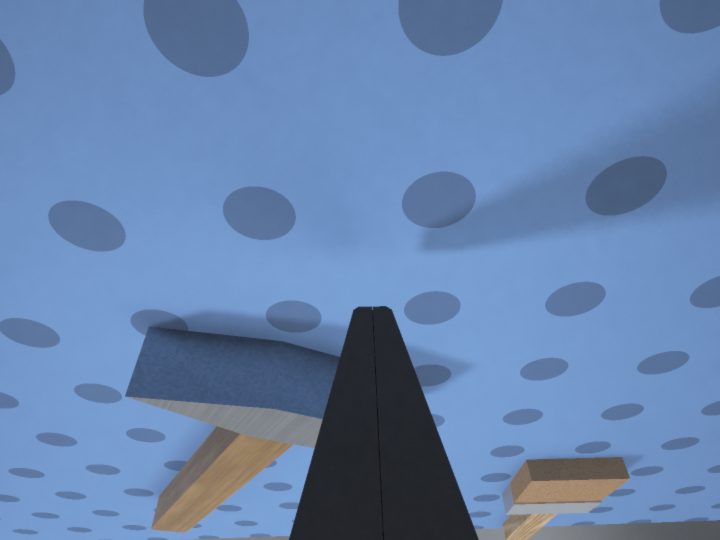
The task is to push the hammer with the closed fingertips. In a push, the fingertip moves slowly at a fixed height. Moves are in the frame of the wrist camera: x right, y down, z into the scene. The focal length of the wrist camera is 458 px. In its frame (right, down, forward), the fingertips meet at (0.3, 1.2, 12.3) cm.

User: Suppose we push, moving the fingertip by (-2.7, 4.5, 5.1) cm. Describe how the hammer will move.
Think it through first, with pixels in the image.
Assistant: The push goes from (372, 313) to (298, 418).
In the image, it goes mostly down.
The center of mass is at (291, 409). Projected to the push's height, it's at (290, 425).
The push's line passes through the center of mass.
Pushing down, through the center of mass, slides it with almost no turn.
Answer: It slides along with almost no turn.
